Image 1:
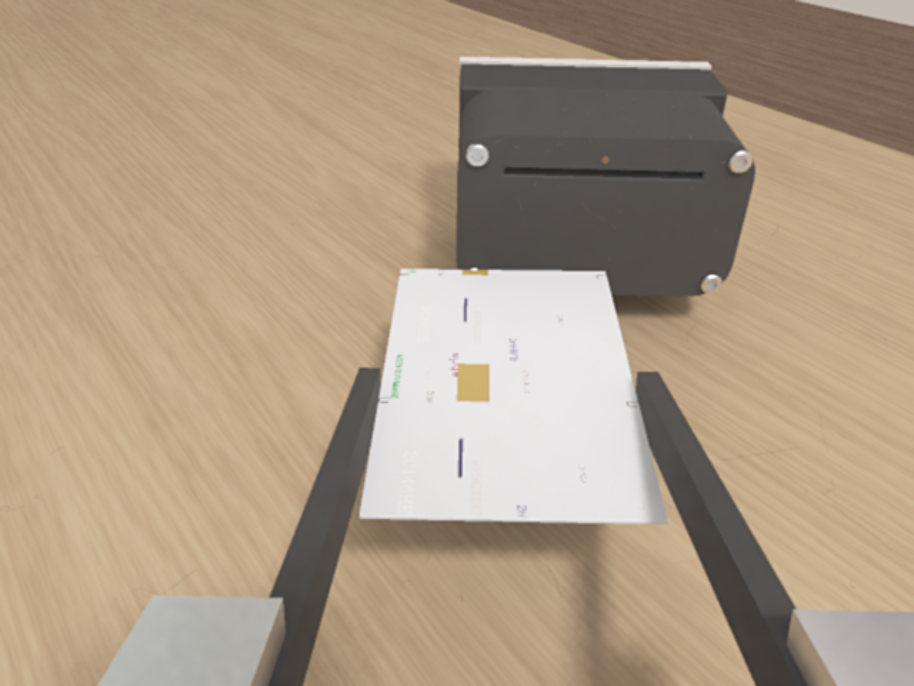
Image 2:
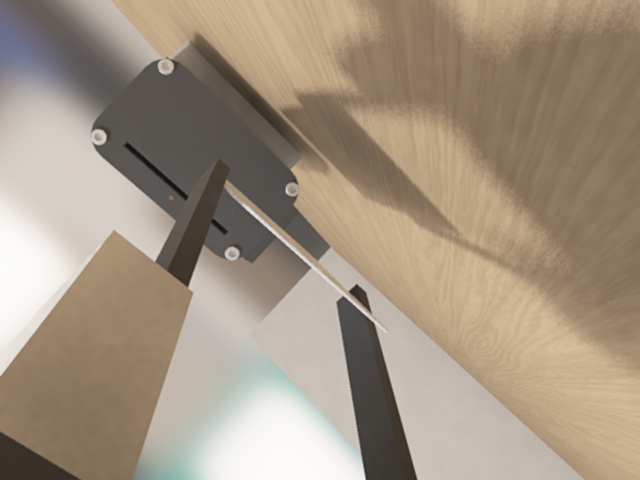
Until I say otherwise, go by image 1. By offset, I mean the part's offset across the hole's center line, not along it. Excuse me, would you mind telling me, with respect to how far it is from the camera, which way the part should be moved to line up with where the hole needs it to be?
Nearer the camera

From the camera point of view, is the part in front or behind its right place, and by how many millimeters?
Behind, 10.4 mm

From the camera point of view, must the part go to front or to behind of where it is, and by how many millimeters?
To front, 10.4 mm

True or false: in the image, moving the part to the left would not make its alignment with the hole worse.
False
